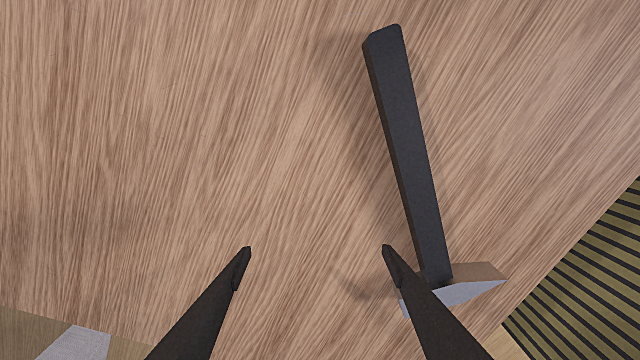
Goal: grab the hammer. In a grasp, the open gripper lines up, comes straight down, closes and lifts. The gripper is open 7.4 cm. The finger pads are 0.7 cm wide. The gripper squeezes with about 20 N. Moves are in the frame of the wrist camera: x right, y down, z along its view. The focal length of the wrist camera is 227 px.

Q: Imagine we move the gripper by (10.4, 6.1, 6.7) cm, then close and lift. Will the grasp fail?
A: Yes

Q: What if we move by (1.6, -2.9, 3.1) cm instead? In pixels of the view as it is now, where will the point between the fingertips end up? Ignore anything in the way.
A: (340, 194)

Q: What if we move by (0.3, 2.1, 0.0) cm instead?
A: (321, 285)

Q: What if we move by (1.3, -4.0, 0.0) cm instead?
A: (339, 178)
